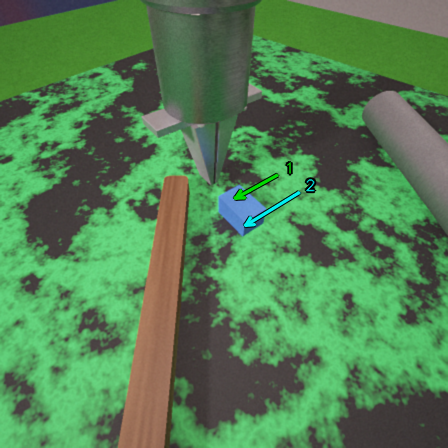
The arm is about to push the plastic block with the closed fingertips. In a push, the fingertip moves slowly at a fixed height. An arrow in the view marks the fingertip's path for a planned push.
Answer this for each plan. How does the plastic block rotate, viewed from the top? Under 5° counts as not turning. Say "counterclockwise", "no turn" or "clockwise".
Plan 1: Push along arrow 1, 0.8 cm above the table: counterclockwise
